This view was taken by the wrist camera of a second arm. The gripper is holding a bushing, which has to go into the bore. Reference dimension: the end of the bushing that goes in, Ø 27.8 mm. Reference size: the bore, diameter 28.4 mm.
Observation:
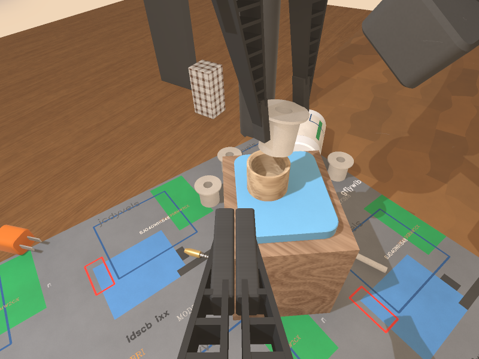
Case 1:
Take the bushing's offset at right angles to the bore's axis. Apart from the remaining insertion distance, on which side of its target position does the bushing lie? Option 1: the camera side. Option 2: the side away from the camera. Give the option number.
2
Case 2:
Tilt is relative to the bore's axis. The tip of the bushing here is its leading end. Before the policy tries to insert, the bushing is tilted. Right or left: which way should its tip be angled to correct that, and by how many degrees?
Right, 7 degrees
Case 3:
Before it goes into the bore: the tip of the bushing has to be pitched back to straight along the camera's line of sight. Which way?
Away from the lens
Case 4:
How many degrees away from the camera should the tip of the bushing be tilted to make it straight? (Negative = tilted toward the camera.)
8°
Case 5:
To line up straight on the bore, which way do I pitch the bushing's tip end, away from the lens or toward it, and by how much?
Away from the lens, 8°
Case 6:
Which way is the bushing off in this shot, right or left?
It's off to the right.
